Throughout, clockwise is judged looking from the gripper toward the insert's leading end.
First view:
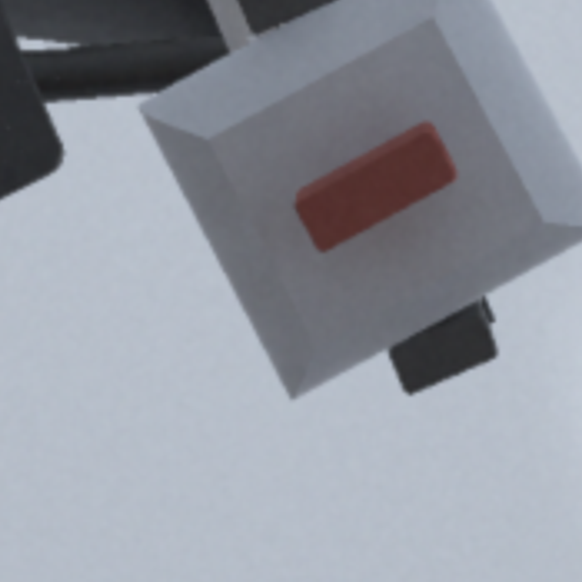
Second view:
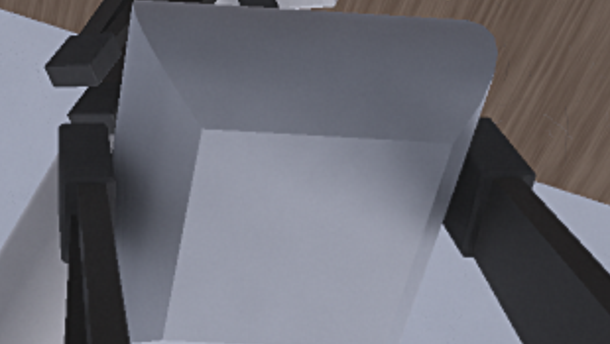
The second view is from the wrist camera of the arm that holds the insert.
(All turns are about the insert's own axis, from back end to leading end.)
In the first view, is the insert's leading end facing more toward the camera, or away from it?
Toward
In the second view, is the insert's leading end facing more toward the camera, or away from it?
Away
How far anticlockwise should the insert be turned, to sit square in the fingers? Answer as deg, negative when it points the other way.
5
